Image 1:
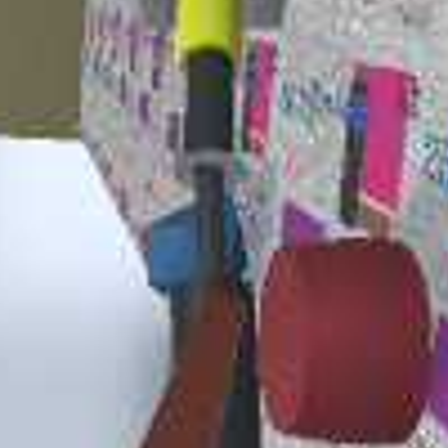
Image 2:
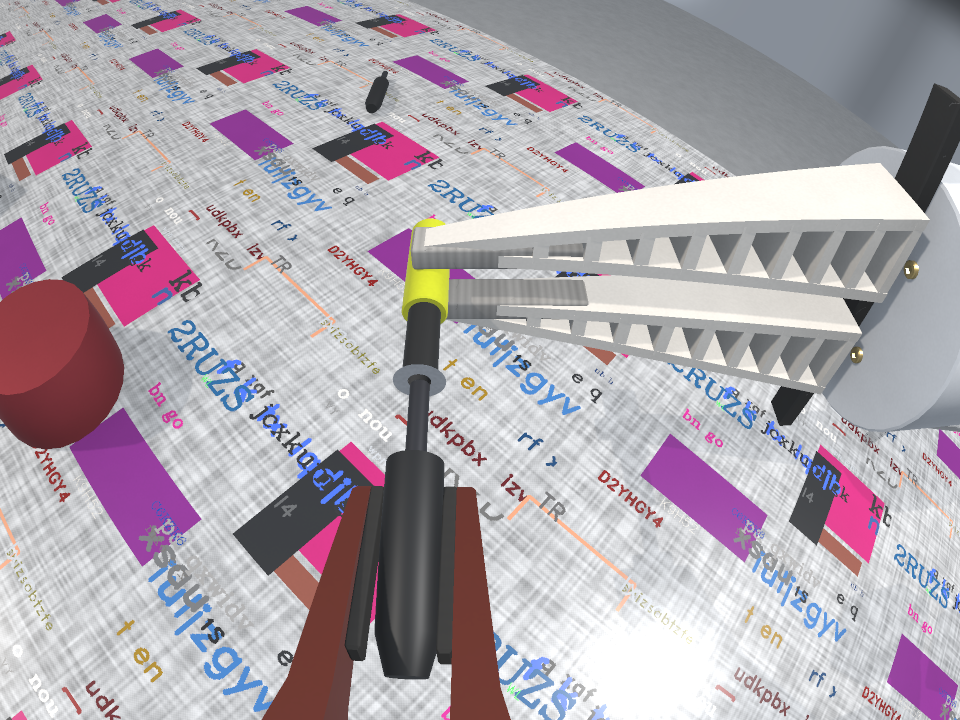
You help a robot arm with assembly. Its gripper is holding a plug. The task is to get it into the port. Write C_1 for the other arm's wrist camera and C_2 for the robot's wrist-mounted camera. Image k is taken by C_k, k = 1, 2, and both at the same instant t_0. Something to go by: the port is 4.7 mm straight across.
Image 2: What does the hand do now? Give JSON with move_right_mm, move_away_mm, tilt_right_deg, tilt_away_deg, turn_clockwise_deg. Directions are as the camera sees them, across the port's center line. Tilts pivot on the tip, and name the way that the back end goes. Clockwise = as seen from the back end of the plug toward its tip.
{"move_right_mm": -0.2, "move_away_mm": 0.1, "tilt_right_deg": 0, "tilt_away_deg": -2, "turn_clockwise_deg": 0}

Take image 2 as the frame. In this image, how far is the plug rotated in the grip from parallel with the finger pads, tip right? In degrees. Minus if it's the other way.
-0.1
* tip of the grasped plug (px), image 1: (209, 174)
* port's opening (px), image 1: (210, 171)
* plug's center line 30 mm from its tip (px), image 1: (216, 379)
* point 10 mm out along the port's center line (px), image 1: (210, 234)
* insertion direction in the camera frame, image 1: [-0.01, -0.85, 0.52]
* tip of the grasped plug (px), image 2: (420, 383)
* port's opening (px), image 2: (419, 381)
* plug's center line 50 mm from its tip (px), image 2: (407, 640)
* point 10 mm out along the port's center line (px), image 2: (416, 423)
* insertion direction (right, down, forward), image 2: [-0.01, -0.76, 0.64]
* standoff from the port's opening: 0.6 mm
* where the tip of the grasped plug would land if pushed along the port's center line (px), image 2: (420, 380)
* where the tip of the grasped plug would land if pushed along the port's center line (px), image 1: (209, 170)
